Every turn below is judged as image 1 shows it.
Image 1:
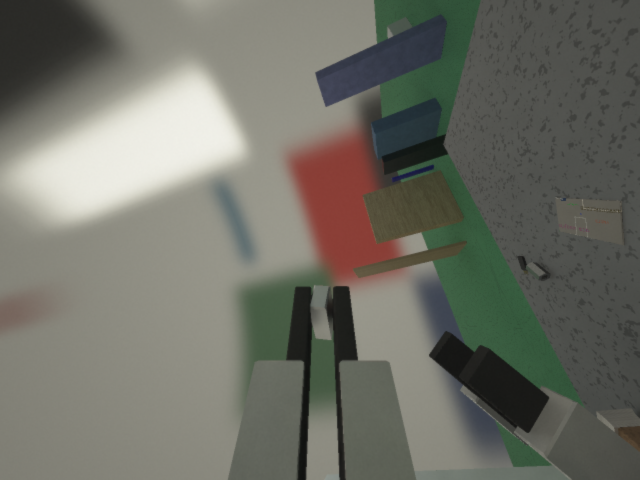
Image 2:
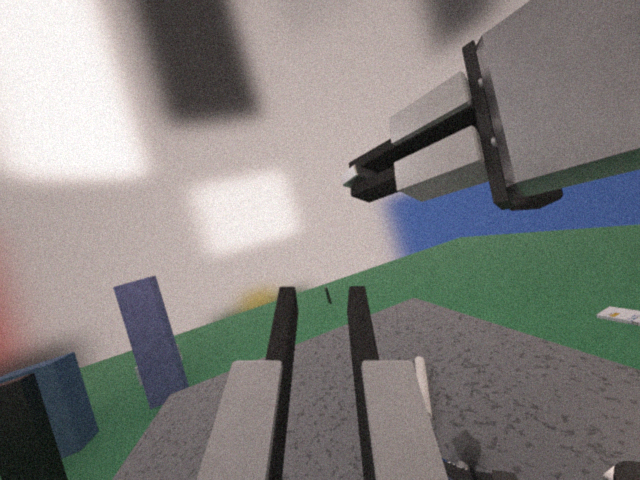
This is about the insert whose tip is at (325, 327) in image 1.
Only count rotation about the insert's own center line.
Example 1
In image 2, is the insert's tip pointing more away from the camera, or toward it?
toward
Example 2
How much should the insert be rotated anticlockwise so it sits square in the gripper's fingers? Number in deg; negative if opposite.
10
